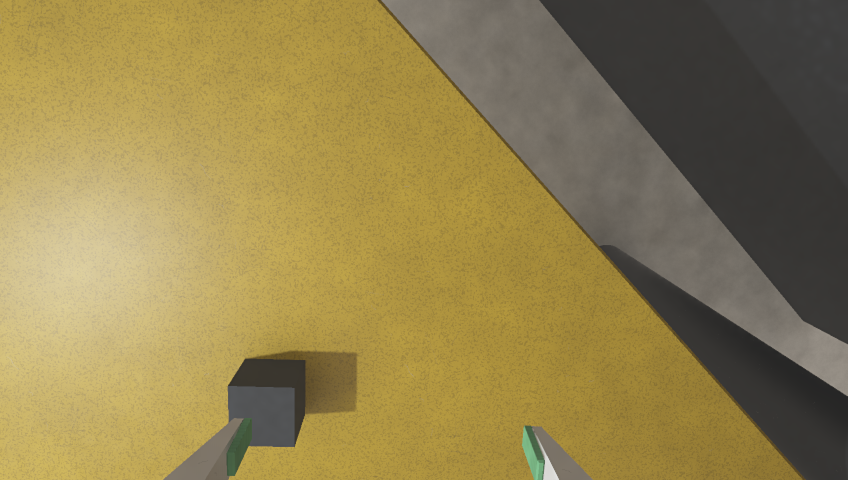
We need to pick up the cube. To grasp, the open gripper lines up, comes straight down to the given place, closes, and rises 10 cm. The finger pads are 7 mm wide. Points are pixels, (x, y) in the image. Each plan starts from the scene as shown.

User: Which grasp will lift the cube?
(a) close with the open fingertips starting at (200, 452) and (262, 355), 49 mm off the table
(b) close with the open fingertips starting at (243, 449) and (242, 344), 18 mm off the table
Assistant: (b)

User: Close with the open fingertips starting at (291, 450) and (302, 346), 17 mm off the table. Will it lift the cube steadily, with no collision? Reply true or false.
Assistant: true

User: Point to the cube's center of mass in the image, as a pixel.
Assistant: (268, 401)
